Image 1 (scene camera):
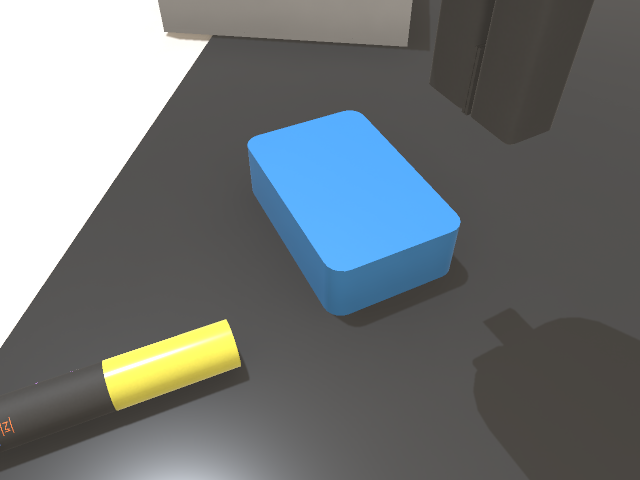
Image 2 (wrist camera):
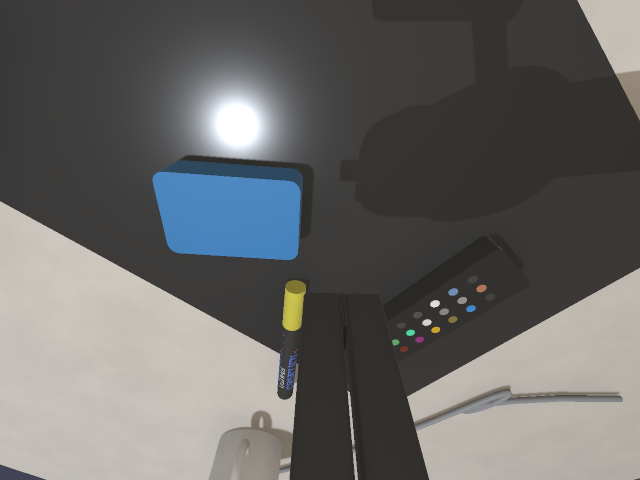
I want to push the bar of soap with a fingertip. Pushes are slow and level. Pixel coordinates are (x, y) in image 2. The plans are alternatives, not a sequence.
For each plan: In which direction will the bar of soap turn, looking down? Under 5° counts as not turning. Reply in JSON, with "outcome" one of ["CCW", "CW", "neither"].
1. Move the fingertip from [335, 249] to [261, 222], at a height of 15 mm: {"outcome": "neither"}
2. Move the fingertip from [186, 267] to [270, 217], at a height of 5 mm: {"outcome": "CCW"}
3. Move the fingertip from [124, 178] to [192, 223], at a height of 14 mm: {"outcome": "CCW"}
